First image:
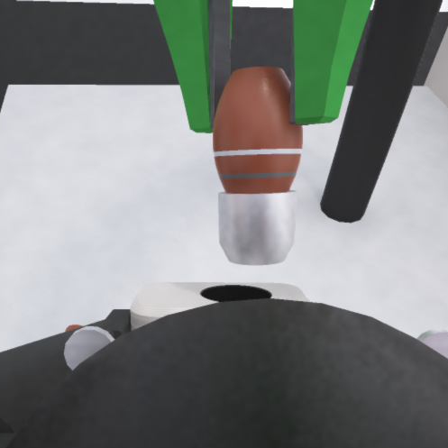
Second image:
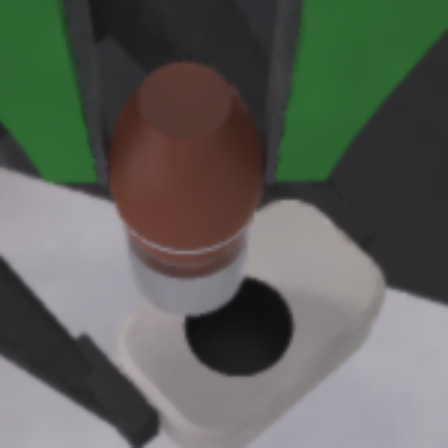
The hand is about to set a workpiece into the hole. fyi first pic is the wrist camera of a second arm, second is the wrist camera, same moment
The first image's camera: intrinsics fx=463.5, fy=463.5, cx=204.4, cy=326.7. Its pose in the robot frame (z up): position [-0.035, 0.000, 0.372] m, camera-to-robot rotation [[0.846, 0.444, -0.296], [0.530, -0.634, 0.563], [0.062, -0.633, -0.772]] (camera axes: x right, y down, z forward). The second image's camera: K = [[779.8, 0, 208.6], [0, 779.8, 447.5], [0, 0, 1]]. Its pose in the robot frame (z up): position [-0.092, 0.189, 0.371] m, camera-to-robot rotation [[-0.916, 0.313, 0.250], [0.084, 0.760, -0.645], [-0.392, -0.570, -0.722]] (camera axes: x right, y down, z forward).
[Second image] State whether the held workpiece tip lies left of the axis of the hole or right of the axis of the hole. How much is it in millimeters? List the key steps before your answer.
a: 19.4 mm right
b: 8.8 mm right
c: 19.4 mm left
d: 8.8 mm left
Tip at (187, 277), hole at (238, 325)
Gap along the axis ≈ 11.1 mm
Pushed straight in, it lands at (190, 306)
Its miss has a component of 48.4 px left
Scale that way ≈ 5.52 px/mm
Offset = 48.4 / 5.52 = 8.8 mm
Answer: d
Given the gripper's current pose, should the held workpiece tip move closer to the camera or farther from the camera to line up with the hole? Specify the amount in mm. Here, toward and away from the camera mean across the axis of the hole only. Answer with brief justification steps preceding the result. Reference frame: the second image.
The second image: tip at (187, 277), hole at (238, 325)
The first image: tip at (256, 259), hole at (236, 293)
Let g be the gap along the axis, d the offset away from the second image's camera, and s the offset to the right in the second image
s ≈ -8.8 mm
In the second image it looks 7.4 mm out along the axis: 0.41 g + 0.91 d + 0.07 s = 7.4
In the first image it looks 8.6 mm out along the axis: 0.97 g - 0.21 d + 0.15 s = 8.6
Solving: g = 11.1 mm, d = 3.8 mm
Answer: 3.8 mm closer
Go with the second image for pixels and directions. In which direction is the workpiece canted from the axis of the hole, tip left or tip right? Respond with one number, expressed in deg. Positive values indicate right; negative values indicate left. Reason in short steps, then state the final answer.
Tip at (187, 277)
30 mm back along its center line: (186, 164)
If it were straight, that would be at (179, 169)
The difference has a component of 7.1 px right
At about 7.62 px/mm, that's 7.1 / 7.62 = 0.9 mm
Its rear end leans asin(0.9 / 30) = 2° that way, so its tip points left
Answer: -2
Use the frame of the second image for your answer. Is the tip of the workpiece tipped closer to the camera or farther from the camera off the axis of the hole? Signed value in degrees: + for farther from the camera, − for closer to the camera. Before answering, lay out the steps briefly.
Tip at (187, 277)
30 mm back along its center line: (186, 164)
If it were straight, that would be at (179, 169)
The difference has a component of 5.3 px farther from the camera
At about 6.63 px/mm, that's 5.3 / 6.63 = 0.8 mm
Its rear end leans asin(0.8 / 30) = 2° that way, so its tip points closer to the camera
Answer: -2
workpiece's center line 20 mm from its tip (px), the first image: (257, 175)
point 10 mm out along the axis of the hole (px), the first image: (237, 257)
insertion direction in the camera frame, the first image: [-0.01, 0.94, 0.33]
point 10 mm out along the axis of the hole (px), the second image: (240, 300)
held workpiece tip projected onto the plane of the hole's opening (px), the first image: (254, 302)
